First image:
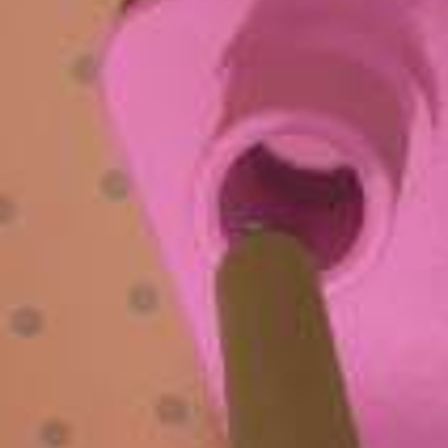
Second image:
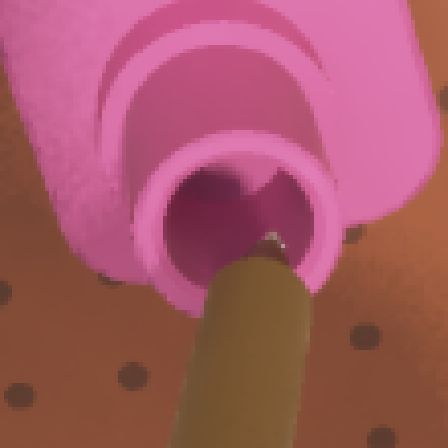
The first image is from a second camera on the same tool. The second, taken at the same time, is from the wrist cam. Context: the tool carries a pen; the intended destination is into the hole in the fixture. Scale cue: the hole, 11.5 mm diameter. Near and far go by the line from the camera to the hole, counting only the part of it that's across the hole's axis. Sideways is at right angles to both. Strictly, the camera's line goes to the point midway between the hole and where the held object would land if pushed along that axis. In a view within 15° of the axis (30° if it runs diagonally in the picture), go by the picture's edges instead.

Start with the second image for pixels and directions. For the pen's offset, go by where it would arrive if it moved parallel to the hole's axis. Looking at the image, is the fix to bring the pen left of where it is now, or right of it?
The fix is to bring it left.
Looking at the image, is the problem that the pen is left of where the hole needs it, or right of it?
It's right of it.
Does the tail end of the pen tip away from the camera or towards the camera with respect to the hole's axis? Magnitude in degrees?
Towards, 3°
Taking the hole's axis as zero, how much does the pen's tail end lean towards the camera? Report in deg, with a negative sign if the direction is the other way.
3
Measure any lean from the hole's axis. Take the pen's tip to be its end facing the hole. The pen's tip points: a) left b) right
b
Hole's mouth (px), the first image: (290, 210)
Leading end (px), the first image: (257, 226)
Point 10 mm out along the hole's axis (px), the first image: (275, 248)
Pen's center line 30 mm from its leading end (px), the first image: (281, 367)
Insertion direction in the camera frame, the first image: [0.00, -0.13, 0.99]
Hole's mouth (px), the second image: (239, 231)
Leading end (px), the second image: (272, 236)
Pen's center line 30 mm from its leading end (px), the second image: (237, 411)
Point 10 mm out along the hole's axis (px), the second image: (250, 285)
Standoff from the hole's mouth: 2 mm
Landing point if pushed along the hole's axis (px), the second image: (269, 224)
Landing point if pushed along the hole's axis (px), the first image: (260, 217)
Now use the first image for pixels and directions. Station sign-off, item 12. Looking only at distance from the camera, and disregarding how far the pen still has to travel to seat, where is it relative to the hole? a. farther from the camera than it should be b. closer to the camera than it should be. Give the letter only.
a
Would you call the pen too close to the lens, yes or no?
No
